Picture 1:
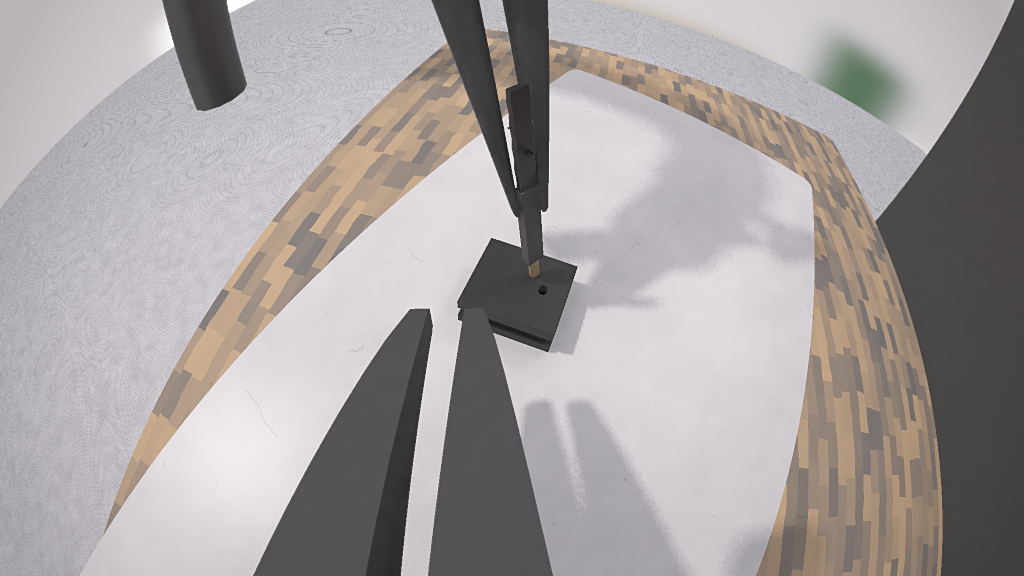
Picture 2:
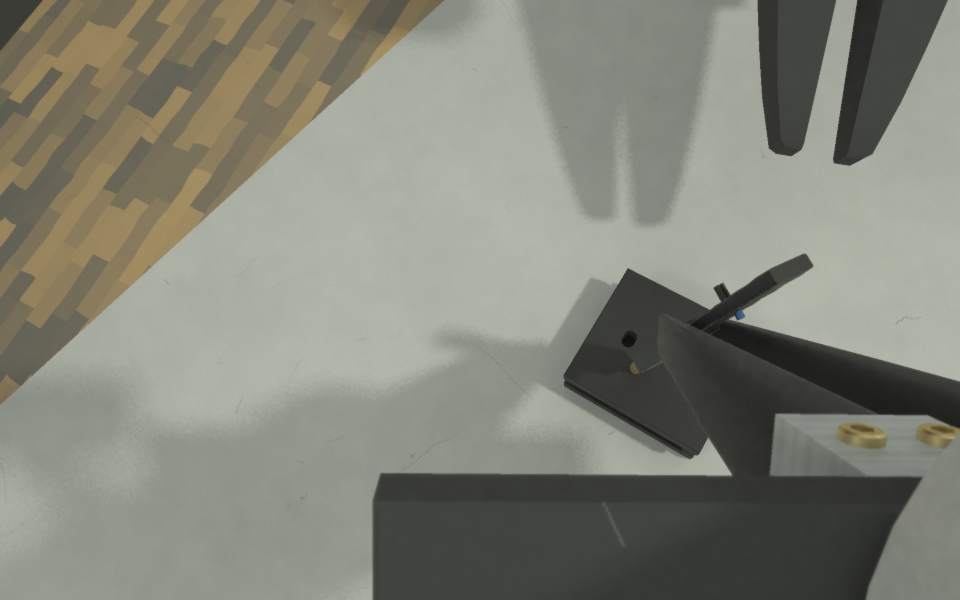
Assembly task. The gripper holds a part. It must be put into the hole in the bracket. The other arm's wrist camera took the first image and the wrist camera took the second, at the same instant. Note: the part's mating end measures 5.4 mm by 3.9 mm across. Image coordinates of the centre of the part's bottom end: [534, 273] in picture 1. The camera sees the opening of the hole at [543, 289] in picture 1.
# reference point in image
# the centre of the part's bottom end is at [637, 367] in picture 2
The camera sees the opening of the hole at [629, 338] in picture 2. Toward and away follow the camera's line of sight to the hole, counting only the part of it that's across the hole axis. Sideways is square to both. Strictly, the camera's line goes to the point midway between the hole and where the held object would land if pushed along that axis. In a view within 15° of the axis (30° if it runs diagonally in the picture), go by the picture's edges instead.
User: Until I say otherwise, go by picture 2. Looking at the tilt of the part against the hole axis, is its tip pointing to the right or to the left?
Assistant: left

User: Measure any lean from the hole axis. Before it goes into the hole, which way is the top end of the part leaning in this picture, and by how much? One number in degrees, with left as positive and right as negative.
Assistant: -10°

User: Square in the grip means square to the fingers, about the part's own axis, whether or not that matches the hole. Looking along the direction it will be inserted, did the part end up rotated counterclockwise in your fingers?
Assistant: Yes

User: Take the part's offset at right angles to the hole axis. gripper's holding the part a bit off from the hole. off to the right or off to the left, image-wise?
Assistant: to the right

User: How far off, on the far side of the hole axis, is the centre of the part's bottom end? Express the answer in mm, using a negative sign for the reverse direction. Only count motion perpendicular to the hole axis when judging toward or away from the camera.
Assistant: -8.1

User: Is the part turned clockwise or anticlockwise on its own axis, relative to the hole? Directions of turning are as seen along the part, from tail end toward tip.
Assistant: clockwise

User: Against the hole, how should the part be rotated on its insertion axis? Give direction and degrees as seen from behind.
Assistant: Anticlockwise 33°
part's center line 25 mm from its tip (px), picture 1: [531, 239]
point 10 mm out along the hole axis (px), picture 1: [546, 277]
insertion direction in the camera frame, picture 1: [-0.08, 0.57, 0.82]
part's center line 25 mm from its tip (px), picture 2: [661, 351]
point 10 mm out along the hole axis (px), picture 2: [631, 330]
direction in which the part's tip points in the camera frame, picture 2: [-0.04, 0.27, 0.96]
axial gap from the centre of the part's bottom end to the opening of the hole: 0.6 mm
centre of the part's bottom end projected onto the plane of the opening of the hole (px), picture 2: [637, 367]
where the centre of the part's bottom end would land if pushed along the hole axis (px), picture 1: [534, 274]
